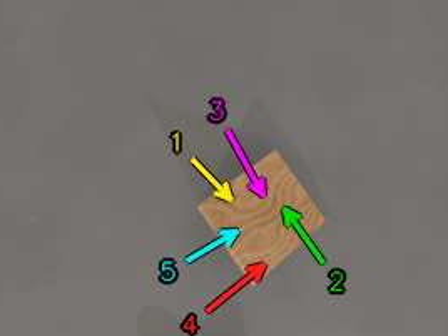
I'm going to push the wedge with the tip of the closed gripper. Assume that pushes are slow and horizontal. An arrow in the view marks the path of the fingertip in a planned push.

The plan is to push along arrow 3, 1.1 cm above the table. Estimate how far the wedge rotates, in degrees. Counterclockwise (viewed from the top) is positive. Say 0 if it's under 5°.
-26
